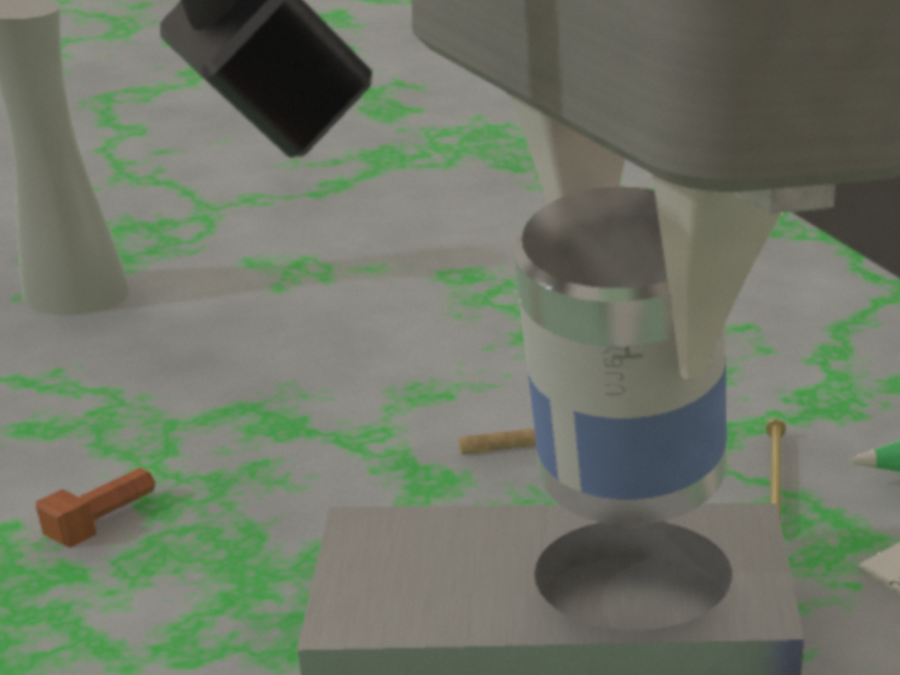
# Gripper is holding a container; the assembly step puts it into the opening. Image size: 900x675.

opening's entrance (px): [633, 571]
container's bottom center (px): [634, 469]
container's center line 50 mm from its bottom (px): [623, 300]
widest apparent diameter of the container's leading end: 170 px
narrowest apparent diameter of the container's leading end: 107 px
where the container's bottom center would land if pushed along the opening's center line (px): [633, 529]

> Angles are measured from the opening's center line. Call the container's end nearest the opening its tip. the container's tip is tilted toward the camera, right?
no

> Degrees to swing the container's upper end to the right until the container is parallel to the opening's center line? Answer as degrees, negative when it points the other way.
3

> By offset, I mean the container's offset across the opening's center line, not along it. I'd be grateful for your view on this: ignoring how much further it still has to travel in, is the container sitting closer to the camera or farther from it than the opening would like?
farther
